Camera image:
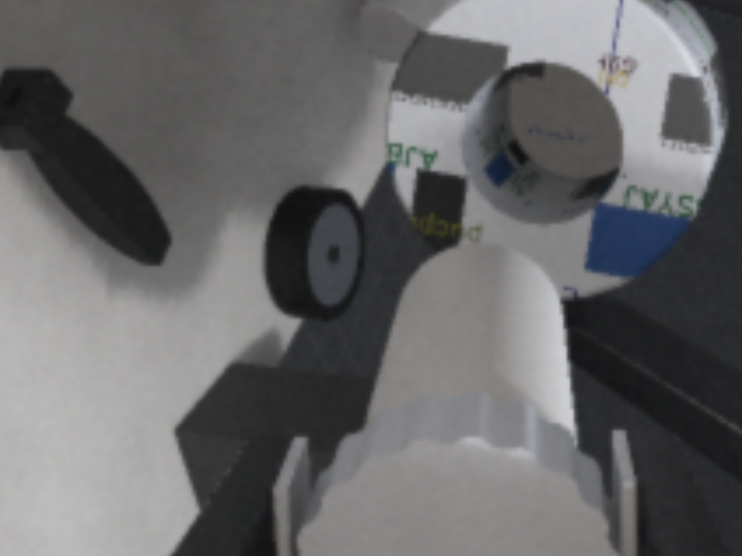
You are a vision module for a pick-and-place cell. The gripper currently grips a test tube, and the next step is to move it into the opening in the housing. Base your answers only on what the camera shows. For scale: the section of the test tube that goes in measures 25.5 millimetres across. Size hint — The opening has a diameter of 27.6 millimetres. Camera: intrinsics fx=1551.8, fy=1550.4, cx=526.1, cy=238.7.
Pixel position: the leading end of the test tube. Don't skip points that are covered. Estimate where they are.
(480, 322)
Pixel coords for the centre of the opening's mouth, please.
(541, 144)
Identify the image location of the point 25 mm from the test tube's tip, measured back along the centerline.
(475, 372)
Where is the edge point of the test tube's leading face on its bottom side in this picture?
(480, 393)
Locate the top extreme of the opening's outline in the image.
(541, 61)
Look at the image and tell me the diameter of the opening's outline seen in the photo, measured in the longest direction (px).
165
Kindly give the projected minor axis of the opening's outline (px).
159
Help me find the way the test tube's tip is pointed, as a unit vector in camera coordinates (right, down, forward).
[-0.01, -0.22, 0.98]
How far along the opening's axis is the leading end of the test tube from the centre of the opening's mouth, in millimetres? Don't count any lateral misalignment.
Unclear from nearly end-on: roughly 10 to 36 mm. A look from the side would settle it.
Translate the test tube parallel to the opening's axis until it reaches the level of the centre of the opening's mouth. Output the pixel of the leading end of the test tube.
(515, 276)
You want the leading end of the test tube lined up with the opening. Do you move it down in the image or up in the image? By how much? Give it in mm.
23.0 mm up
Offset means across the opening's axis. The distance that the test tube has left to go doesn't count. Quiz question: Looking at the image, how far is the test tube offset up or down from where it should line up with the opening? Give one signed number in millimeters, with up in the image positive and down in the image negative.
-23.0 mm
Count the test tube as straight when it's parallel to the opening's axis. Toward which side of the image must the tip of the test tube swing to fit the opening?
Right
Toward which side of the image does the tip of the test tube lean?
Left
